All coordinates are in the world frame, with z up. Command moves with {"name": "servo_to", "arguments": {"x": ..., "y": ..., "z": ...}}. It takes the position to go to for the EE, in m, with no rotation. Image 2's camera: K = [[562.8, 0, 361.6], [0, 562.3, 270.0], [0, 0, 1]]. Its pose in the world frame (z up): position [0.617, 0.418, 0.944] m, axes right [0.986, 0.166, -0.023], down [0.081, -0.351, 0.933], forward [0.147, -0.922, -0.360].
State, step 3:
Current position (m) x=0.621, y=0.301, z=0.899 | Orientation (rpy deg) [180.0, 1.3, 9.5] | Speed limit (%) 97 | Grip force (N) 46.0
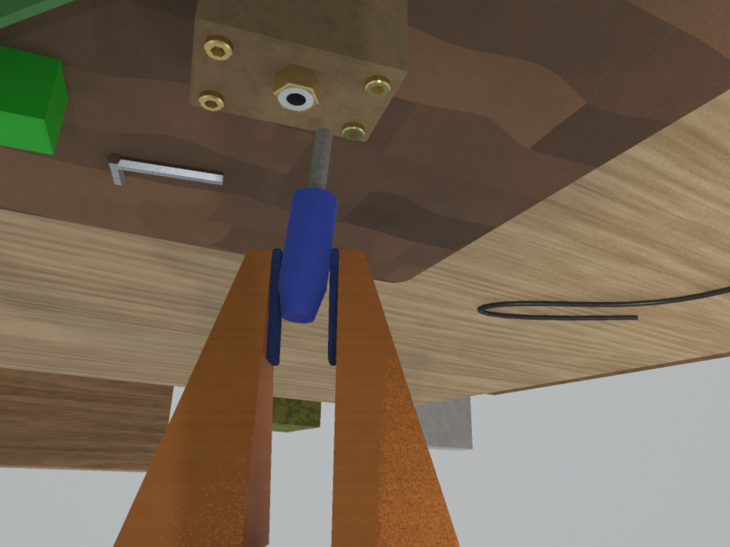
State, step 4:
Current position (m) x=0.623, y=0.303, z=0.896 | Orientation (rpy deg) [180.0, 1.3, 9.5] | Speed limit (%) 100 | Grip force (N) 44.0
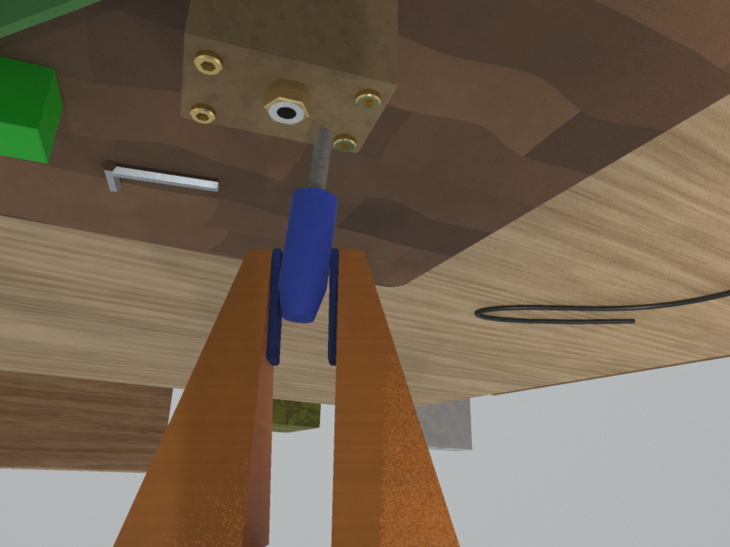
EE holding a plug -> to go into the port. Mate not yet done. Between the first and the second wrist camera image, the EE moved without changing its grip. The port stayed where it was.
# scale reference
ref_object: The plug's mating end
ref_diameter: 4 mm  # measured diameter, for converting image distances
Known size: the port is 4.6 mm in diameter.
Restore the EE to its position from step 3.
{"name": "servo_to", "arguments": {"x": 0.621, "y": 0.301, "z": 0.899}}
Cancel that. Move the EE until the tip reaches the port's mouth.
{"name": "servo_to", "arguments": {"x": 0.614, "y": 0.303, "z": 0.892}}
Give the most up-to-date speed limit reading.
100%
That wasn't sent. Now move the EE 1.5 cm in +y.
{"name": "servo_to", "arguments": {"x": 0.623, "y": 0.318, "z": 0.896}}
